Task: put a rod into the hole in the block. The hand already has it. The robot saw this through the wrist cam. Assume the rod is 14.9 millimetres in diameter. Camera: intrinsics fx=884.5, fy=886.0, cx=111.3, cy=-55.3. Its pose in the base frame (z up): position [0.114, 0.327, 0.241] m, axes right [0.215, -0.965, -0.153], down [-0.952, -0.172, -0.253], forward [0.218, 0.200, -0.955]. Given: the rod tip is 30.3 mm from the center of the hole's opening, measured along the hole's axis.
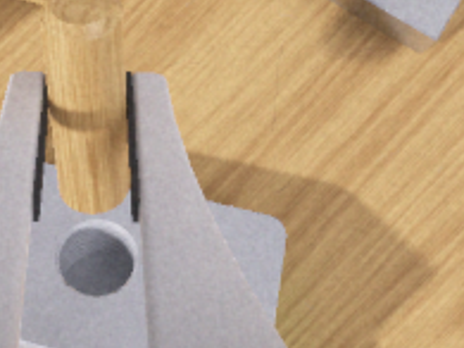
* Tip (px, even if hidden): (94, 190)
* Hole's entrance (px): (96, 257)
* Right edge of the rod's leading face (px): (120, 188)
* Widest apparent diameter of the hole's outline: 76 px
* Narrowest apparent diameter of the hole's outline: 70 px
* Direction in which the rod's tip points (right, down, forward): [0.04, 0.80, 0.59]
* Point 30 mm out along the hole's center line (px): (94, 182)
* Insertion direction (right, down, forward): [0.00, 0.75, 0.66]
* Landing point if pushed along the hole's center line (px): (96, 265)
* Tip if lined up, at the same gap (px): (94, 182)
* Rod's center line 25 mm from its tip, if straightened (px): (92, 115)
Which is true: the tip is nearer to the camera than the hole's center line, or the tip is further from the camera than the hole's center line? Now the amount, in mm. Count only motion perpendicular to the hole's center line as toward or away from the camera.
2.0 mm nearer
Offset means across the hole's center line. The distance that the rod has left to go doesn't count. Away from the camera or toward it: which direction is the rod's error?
Toward the camera.
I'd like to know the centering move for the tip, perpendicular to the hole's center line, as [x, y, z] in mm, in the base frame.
[1.6, 0.5, -1.1]
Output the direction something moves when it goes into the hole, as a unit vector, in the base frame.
[-0.57, 0.00, -0.82]
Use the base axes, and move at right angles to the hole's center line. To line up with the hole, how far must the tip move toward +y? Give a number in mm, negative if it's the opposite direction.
0.5
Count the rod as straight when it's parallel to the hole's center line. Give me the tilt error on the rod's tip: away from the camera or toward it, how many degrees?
Toward the camera, 4.7°
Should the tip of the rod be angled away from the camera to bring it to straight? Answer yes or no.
yes
